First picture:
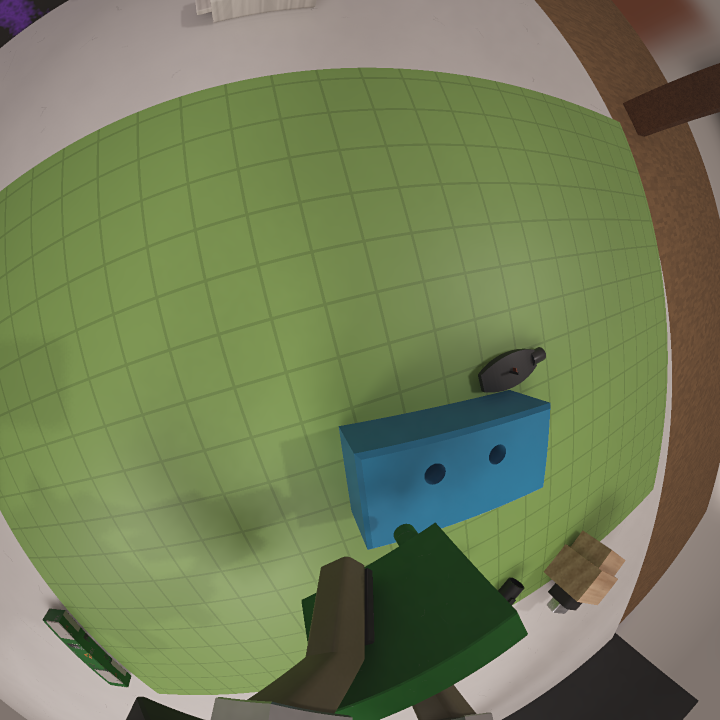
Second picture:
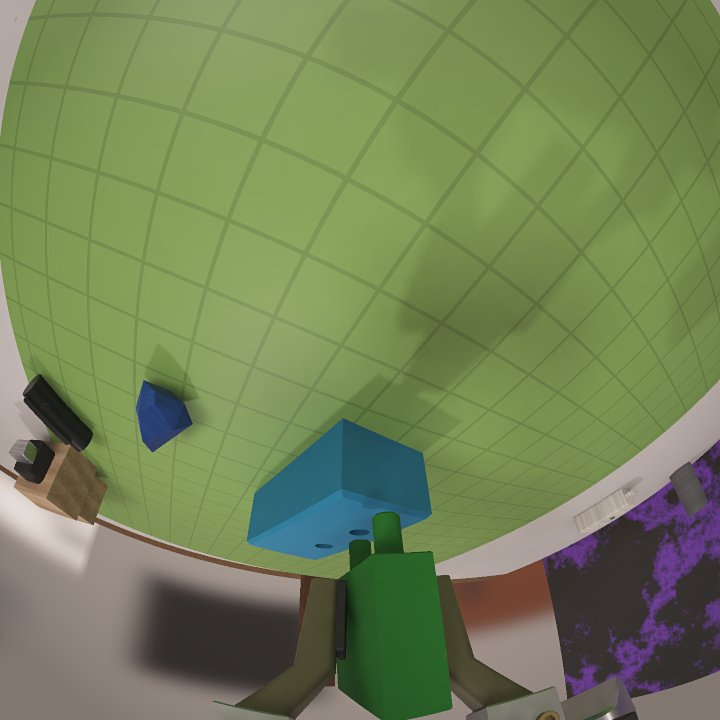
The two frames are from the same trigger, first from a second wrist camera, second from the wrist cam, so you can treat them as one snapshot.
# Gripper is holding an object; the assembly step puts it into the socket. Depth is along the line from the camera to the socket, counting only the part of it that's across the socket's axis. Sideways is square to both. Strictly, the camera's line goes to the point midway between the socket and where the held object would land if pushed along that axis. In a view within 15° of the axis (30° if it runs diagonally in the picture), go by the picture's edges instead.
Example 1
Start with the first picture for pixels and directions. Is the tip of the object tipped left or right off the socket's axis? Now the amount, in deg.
1° left

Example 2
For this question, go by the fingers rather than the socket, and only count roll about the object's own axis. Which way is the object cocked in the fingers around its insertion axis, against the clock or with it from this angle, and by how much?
With the clock, 15°

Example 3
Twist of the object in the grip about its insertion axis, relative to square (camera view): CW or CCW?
CW

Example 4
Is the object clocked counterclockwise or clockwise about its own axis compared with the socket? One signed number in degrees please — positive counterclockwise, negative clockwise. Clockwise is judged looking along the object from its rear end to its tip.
23

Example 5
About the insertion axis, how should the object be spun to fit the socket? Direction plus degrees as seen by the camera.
CW 23°

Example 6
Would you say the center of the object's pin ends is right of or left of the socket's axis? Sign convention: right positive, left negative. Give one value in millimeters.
-47.7

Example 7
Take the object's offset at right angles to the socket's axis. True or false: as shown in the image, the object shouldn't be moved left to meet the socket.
True

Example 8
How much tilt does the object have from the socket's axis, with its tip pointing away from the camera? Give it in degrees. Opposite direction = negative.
2

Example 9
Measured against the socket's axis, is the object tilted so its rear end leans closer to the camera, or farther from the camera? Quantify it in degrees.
2° closer

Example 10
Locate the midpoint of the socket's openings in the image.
(468, 464)

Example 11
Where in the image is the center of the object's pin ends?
(368, 553)

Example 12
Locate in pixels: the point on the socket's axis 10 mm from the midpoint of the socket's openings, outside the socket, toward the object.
(482, 475)

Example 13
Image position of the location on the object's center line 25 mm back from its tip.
(391, 603)

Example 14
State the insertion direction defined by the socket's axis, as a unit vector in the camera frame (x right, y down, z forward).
[-0.24, -0.12, 0.96]

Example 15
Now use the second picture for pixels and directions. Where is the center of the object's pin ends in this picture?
(371, 530)

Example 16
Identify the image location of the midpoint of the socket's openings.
(340, 540)

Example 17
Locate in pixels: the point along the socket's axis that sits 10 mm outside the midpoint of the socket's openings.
(340, 560)

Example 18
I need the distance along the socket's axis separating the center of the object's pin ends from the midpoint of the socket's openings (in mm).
11.0

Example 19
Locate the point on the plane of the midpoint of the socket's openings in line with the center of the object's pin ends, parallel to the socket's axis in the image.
(370, 499)

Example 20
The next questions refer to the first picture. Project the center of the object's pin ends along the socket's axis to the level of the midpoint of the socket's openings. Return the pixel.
(360, 535)

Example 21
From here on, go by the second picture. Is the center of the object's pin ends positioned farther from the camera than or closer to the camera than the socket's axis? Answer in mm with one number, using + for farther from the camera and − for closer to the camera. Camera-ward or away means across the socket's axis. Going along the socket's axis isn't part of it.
-46.5

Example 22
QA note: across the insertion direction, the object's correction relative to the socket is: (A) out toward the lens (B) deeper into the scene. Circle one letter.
B
